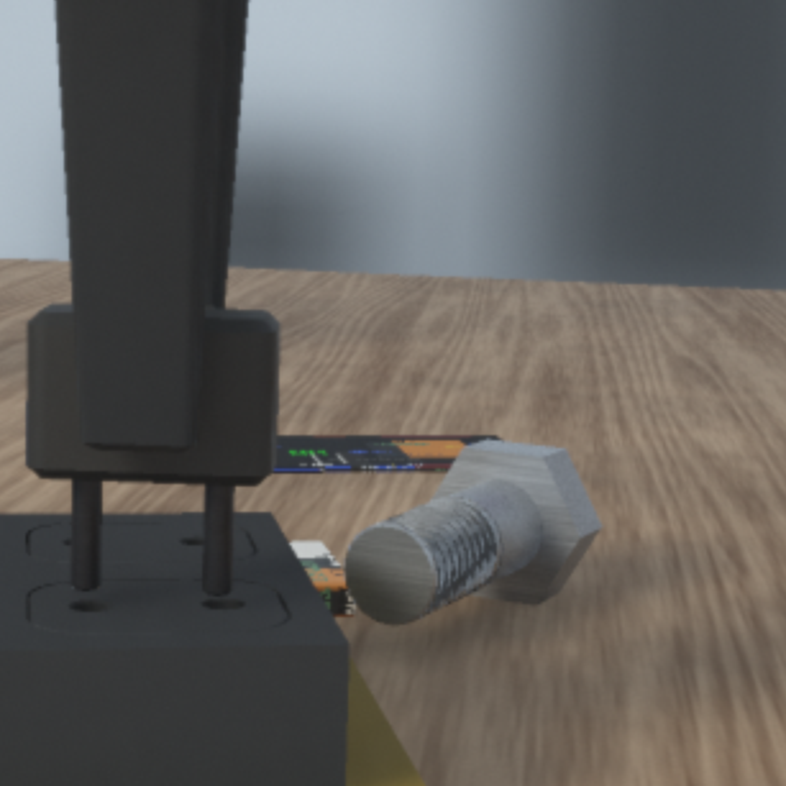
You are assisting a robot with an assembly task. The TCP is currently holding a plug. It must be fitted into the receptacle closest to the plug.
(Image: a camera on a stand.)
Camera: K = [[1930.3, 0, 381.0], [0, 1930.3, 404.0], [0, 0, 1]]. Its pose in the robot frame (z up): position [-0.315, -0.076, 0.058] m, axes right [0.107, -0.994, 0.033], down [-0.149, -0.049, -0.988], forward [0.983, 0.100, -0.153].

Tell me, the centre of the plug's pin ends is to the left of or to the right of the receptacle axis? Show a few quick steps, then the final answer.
Bottom at (151, 590), receptacle at (157, 605)
Gap along the axis ≈ 2.1 mm
Pushed straight in, it lands at (151, 604)
Its miss has a component of 6.3 px left
Scale that way ≈ 6.98 px/mm
Offset = 6.3 / 6.98 = 0.9 mm
Final answer: left

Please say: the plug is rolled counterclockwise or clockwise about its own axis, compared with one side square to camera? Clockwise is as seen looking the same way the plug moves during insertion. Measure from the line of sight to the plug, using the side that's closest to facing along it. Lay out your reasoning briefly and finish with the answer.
Across its bottom, its midline runs from (71, 587) to (231, 593)
Square to the camera, that would run from (70, 590) to (232, 590)
So it's rolled about 8° clockwise
Final answer: clockwise

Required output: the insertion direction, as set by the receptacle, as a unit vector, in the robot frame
[0.00, 0.00, -1.00]

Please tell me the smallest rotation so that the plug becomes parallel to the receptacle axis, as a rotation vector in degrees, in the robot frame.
[0, 0, 0]

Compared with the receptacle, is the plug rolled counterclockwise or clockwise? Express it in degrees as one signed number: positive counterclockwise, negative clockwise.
-12

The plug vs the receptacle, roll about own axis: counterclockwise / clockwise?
clockwise
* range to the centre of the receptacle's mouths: 28.2 cm
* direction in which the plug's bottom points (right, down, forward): [-0.03, 0.99, 0.15]
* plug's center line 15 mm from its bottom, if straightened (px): (153, 488)
